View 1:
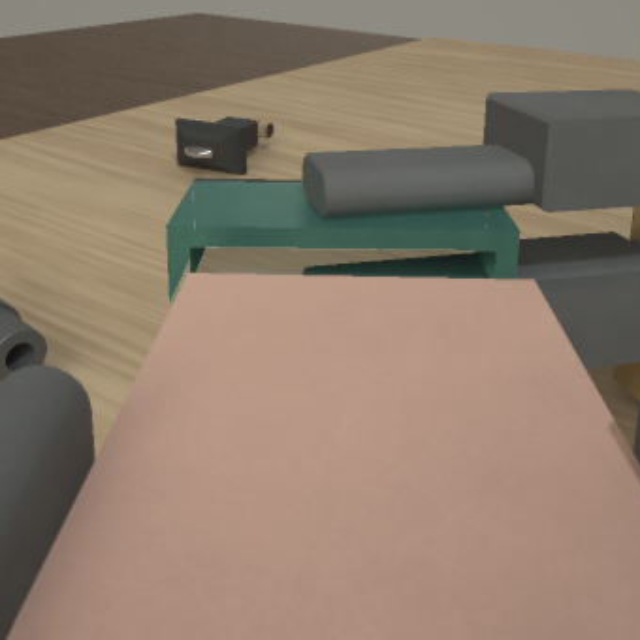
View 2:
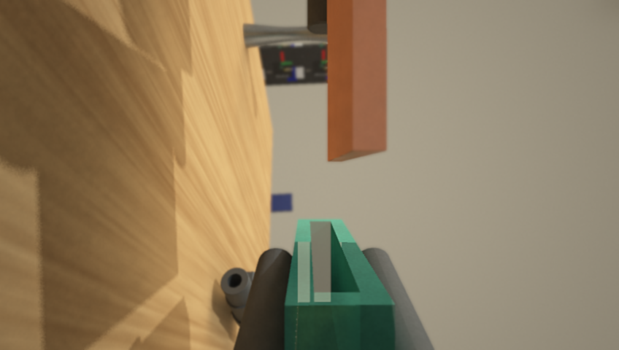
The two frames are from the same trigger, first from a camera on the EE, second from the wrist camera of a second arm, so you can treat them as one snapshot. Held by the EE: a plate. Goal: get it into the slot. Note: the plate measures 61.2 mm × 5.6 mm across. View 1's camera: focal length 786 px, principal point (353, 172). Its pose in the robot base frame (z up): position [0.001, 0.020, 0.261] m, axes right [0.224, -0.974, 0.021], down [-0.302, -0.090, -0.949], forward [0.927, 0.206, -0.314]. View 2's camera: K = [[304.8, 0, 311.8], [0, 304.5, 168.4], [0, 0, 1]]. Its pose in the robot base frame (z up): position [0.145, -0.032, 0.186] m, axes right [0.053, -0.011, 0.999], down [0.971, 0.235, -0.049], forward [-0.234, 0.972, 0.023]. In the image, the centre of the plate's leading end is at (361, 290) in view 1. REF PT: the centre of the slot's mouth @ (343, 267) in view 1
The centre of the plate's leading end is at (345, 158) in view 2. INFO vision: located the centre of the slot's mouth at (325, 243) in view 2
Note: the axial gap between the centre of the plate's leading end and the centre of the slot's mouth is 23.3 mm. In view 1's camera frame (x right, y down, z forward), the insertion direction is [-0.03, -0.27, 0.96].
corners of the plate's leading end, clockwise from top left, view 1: (188, 272), (534, 279), (531, 308), (189, 301)
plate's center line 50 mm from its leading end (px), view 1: (368, 467)
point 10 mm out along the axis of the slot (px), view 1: (344, 286)
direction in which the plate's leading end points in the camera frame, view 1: [-0.01, -0.27, 0.96]
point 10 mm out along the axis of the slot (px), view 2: (325, 207)
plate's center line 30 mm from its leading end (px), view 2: (345, 45)
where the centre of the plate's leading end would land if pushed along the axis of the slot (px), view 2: (345, 245)
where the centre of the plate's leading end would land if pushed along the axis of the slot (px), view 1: (356, 244)
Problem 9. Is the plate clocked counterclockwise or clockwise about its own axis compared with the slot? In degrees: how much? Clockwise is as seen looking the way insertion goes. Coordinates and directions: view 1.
0°
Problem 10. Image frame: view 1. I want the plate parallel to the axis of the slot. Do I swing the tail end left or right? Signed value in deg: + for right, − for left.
+1
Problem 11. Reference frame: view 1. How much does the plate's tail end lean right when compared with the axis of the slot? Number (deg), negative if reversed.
-1
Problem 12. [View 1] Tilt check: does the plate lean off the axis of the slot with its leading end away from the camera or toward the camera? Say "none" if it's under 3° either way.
none
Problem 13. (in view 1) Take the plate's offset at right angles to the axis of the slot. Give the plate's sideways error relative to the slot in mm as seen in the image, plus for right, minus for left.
+3 mm
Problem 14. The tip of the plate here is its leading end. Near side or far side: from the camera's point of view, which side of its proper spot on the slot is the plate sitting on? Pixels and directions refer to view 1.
Near side
